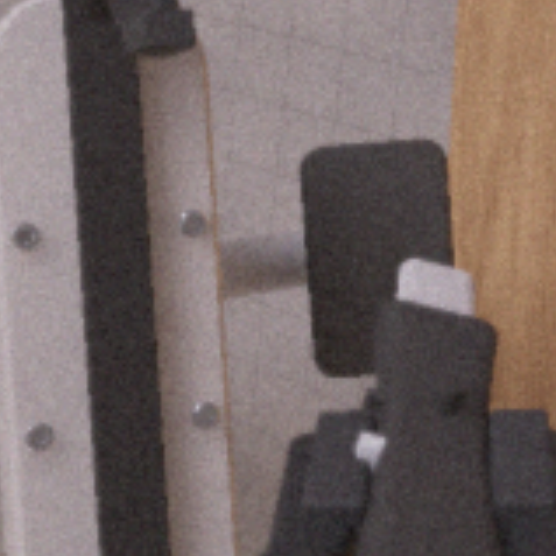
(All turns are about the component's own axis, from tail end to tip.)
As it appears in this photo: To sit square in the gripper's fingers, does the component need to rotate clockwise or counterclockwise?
counterclockwise
